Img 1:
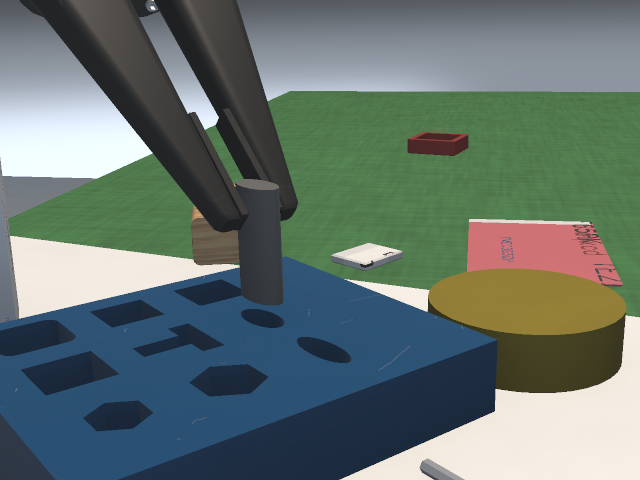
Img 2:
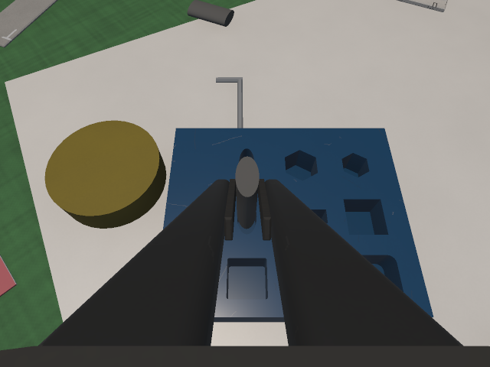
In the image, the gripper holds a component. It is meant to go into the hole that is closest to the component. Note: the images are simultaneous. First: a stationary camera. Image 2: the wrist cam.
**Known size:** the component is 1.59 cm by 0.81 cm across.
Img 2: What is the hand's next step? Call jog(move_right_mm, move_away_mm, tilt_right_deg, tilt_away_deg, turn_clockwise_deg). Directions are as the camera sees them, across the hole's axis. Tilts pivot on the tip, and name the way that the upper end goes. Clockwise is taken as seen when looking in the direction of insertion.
jog(0.2, 0.0, 0, 0, 0)
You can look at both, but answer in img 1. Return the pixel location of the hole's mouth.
(262, 318)
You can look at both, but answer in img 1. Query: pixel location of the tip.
(262, 296)
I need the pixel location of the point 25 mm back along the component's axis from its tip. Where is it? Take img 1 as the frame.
(257, 203)
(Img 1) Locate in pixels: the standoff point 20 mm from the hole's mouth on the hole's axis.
(259, 244)
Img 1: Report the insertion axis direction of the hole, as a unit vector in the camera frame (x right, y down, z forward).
[0.02, 0.96, 0.27]
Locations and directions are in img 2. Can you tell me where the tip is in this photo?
(246, 211)
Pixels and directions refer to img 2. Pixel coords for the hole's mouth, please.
(246, 216)
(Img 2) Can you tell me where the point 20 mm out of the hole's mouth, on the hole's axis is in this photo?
(247, 196)
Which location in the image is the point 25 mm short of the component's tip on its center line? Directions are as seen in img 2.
(247, 182)
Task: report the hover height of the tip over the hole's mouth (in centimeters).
0.59 cm
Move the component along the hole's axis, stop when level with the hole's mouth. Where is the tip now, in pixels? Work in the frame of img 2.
(246, 216)
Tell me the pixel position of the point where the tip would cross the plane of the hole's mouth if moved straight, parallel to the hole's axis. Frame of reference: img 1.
(262, 317)
